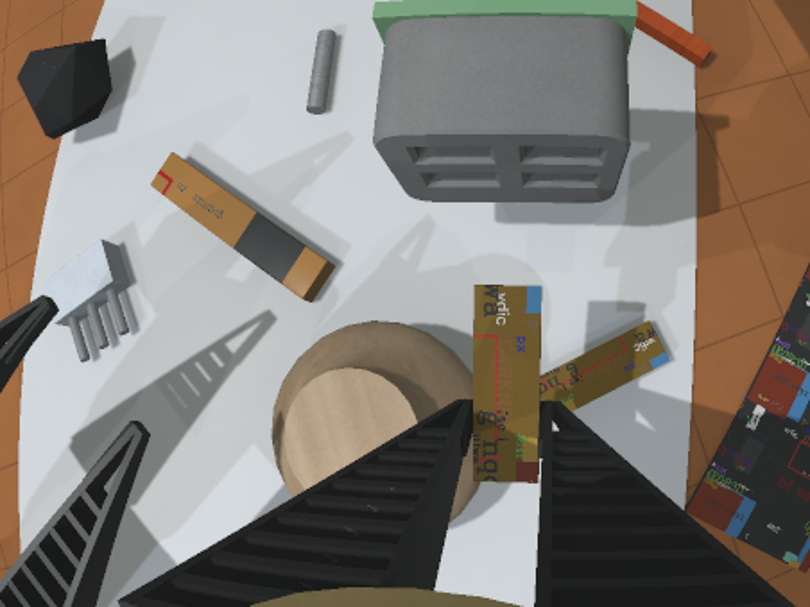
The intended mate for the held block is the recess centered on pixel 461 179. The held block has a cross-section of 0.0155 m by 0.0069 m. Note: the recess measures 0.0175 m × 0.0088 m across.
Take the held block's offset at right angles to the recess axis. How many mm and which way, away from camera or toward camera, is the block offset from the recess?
10 mm toward the camera.

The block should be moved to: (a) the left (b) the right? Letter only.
a

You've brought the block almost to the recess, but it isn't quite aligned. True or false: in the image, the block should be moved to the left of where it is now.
True

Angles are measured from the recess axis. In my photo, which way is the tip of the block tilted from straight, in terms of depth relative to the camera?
Toward the camera
